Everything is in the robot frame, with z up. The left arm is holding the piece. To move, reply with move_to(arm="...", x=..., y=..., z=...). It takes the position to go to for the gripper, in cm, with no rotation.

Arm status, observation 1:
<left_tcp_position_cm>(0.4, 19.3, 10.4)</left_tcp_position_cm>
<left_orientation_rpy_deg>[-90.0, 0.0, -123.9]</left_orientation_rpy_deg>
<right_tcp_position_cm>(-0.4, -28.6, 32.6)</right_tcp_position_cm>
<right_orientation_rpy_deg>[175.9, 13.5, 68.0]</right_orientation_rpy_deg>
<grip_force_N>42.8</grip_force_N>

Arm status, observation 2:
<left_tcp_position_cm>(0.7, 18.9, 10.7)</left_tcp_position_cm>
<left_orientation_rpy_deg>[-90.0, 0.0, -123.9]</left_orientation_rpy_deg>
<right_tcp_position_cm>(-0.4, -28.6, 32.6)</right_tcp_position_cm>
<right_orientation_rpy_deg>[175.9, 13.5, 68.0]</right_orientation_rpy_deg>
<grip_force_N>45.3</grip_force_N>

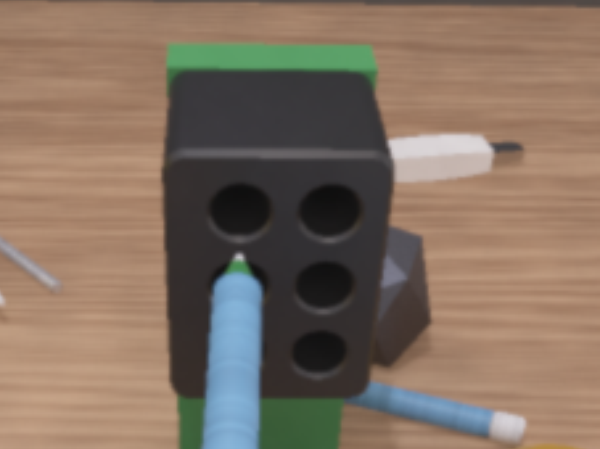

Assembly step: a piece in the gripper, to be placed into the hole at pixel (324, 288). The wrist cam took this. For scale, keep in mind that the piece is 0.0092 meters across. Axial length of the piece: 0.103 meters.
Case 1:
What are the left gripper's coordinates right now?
(0.7, 18.9, 10.7)
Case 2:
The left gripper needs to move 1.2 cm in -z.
move_to(arm="left", x=0.7, y=18.9, z=9.5)
